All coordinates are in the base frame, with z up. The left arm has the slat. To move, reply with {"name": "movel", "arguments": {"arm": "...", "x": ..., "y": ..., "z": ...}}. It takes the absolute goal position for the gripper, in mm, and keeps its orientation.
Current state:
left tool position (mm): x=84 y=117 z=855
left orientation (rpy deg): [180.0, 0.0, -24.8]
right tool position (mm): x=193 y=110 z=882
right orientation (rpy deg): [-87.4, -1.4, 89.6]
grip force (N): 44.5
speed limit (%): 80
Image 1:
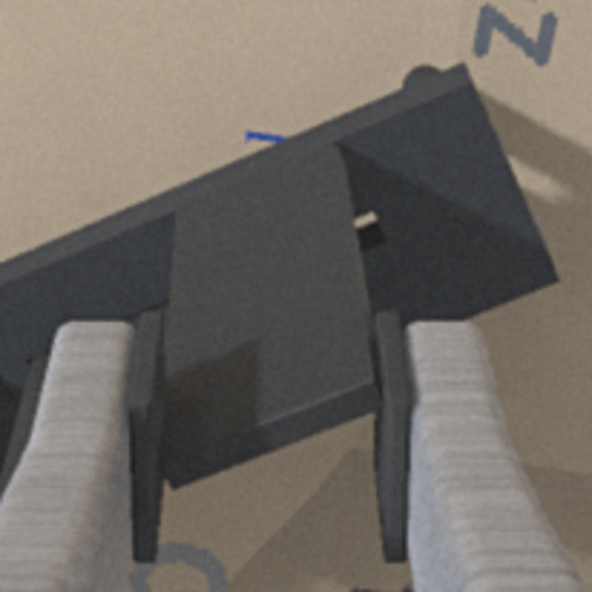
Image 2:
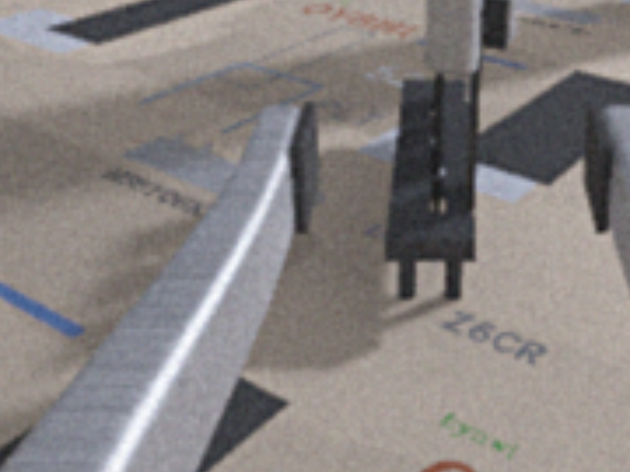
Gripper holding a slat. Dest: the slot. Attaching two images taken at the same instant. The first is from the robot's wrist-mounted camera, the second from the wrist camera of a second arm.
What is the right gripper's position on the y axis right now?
110
